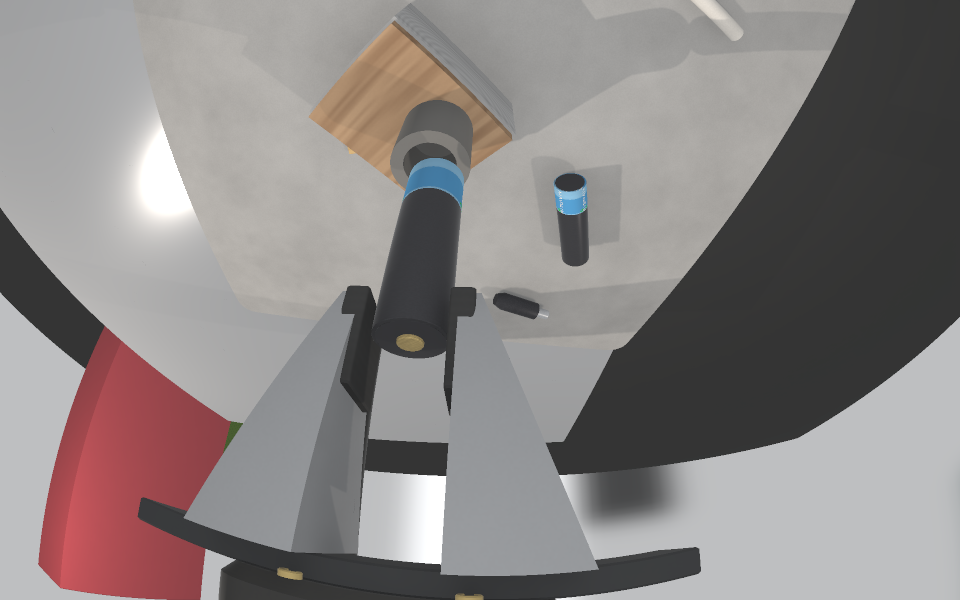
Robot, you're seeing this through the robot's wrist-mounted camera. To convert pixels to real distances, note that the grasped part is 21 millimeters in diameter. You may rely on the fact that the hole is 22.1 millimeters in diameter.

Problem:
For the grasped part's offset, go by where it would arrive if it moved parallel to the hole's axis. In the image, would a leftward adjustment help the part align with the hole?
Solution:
Yes
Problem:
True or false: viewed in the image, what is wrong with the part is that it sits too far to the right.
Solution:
True
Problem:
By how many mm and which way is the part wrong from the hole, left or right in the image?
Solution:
3.7 mm right
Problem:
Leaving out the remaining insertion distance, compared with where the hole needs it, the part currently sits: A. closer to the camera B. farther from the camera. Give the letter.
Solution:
A
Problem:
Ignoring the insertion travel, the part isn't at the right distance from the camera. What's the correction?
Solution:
Move it farther from the camera.
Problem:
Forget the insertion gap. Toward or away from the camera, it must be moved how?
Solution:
Away from the camera
